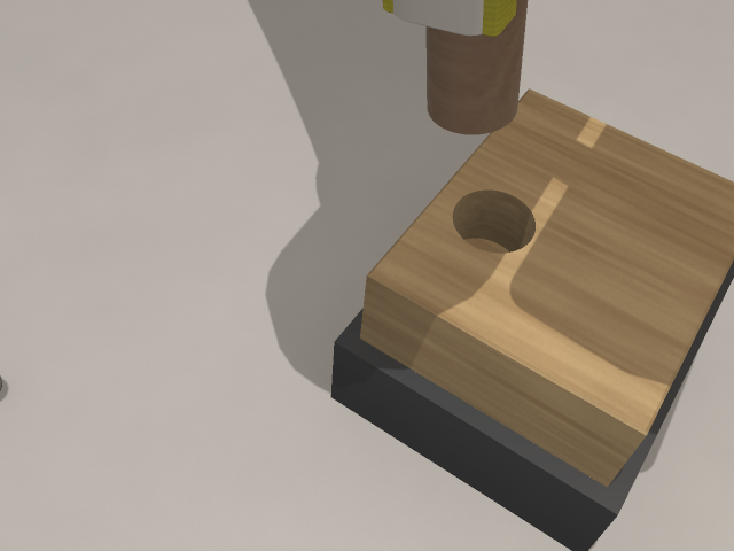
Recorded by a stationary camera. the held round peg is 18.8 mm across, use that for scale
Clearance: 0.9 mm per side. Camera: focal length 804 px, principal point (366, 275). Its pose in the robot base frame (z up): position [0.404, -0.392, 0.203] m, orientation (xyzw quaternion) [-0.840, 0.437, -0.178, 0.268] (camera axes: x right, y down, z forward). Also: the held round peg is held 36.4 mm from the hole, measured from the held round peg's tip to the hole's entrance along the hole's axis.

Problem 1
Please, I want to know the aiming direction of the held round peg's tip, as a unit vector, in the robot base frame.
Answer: [0.02, -0.14, -0.99]
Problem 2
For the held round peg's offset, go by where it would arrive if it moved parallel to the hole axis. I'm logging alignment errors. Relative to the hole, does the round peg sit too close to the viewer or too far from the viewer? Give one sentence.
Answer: It sits too close to the viewer.
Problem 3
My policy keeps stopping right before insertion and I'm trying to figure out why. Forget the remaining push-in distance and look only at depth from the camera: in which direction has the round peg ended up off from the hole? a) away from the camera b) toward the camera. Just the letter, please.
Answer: b
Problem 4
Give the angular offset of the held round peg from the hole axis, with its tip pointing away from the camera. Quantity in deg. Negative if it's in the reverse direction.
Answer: -1
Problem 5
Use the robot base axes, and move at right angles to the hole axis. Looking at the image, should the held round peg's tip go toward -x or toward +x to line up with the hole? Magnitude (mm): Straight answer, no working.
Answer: 7.2 mm +x
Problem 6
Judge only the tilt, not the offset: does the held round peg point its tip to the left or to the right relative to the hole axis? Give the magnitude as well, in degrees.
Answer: 8° right
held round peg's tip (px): (472, 105)
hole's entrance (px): (494, 220)
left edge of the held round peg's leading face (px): (428, 101)
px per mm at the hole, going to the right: 4.1
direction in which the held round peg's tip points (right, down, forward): [0.07, 0.65, 0.76]
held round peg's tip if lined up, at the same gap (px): (527, 106)
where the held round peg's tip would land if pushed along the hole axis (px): (447, 220)
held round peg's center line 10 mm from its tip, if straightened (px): (480, 66)
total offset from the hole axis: 11.7 mm
